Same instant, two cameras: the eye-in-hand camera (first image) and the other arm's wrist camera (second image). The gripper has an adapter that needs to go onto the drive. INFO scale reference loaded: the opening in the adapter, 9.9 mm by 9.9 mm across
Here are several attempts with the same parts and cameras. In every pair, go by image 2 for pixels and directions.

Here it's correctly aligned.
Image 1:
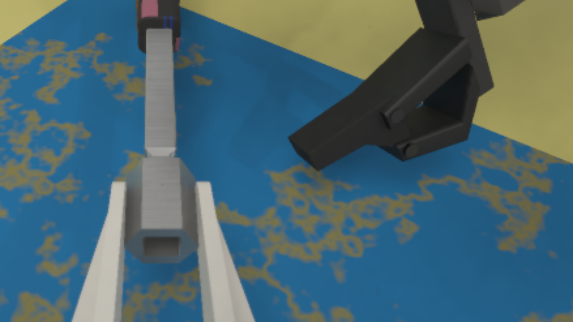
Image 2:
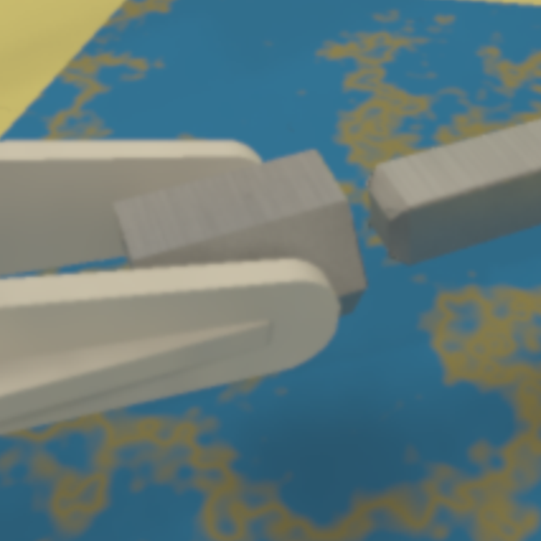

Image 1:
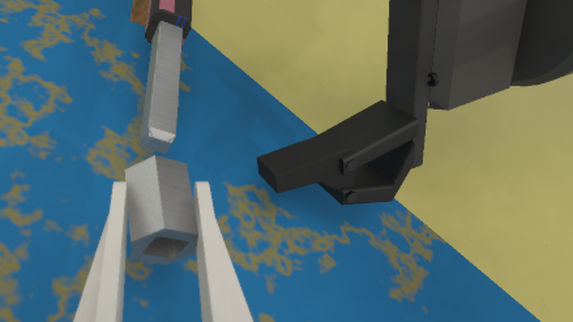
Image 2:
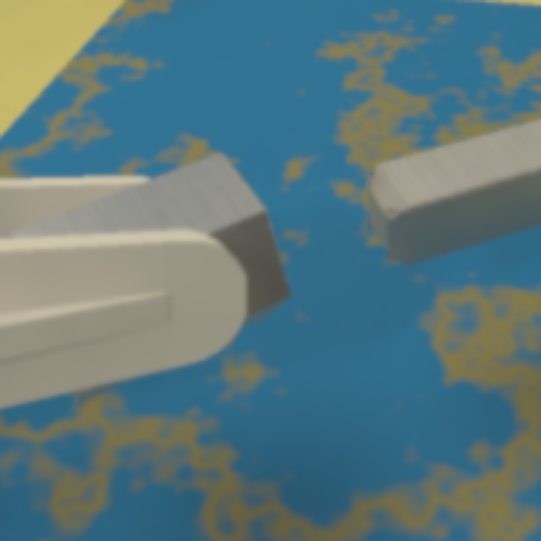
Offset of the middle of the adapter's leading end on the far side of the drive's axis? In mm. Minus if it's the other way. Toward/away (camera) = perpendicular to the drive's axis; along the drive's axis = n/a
-1.9
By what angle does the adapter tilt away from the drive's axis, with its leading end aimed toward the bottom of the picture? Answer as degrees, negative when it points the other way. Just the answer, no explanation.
-7
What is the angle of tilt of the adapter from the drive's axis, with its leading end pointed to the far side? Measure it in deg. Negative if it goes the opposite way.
8
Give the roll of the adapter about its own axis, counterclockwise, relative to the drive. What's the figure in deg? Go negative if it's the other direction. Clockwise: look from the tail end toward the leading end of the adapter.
-7
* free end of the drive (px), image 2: (378, 219)
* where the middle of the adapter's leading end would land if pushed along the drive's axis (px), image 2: (376, 198)
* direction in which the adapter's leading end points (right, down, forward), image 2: [0.84, -0.36, 0.40]
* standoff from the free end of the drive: 15.8 mm

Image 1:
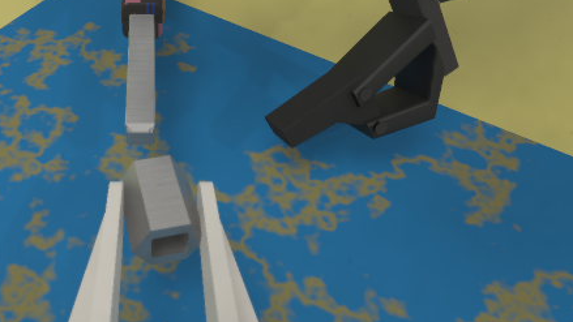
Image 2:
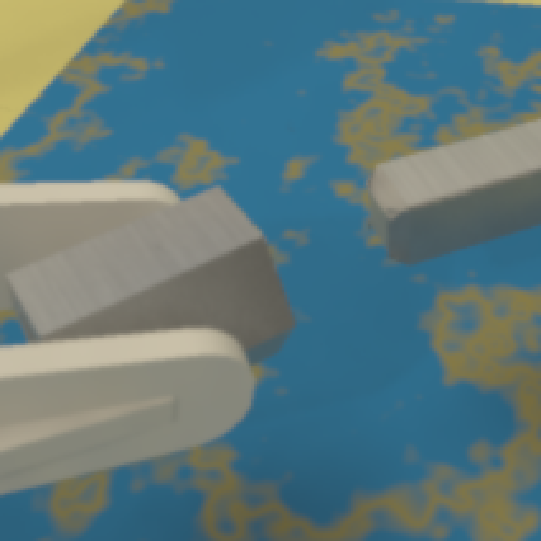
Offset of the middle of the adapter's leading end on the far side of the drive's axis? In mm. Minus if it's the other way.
-3.5
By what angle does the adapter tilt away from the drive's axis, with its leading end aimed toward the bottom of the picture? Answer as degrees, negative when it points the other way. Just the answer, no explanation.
-8
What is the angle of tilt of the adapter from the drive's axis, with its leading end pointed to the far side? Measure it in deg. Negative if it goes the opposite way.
8
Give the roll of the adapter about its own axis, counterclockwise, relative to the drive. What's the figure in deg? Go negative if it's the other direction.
0
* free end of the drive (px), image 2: (378, 219)
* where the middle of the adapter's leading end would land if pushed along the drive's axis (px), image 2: (389, 228)
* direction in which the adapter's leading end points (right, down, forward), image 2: [0.83, -0.37, 0.42]
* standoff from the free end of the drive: 16.9 mm

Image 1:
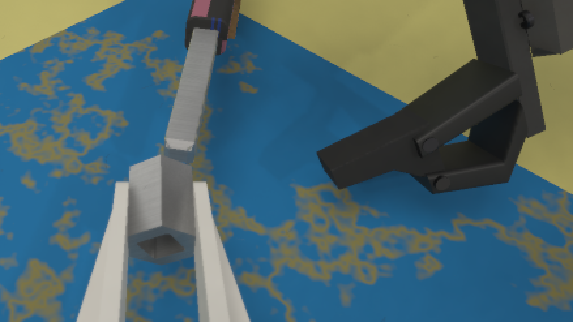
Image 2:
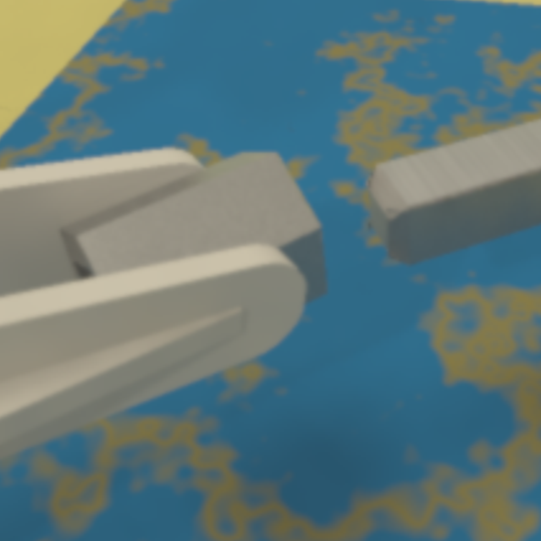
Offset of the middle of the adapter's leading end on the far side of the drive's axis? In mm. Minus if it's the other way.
2.0
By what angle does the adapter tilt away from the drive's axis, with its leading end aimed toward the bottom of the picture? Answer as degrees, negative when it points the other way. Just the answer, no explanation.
-8
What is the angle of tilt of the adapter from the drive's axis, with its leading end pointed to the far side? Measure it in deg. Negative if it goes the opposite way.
8
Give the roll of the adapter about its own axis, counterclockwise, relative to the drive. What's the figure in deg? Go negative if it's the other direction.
31
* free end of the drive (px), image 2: (378, 219)
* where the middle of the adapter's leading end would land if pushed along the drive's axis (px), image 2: (366, 197)
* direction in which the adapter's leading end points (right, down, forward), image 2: [0.83, -0.38, 0.41]
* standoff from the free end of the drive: 10.3 mm

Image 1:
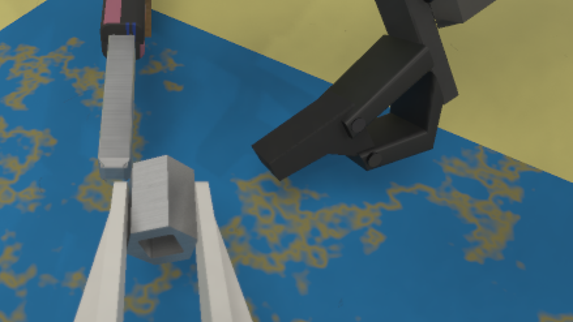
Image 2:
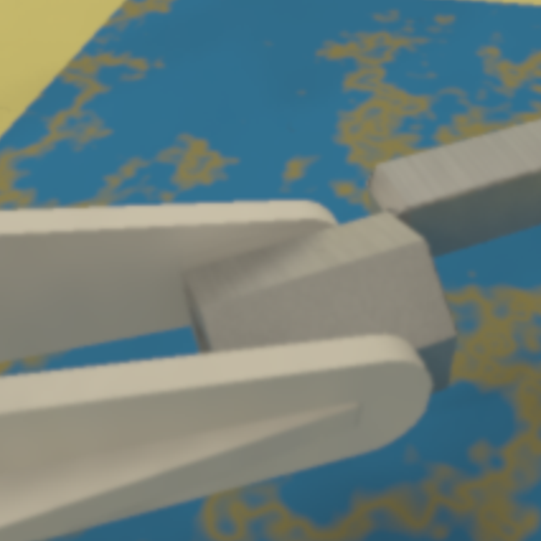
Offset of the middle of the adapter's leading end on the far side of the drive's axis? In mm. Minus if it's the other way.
-9.1
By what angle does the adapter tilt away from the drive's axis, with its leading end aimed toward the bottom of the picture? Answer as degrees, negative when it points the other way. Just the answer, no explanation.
0
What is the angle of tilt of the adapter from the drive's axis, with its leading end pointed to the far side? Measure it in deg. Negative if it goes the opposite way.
0
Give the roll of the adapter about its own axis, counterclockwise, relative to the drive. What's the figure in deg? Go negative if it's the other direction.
21
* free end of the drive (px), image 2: (378, 219)
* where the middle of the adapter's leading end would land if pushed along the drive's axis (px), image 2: (426, 295)
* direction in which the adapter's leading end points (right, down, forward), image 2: [0.92, -0.26, 0.28]
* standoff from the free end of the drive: 0.9 mm
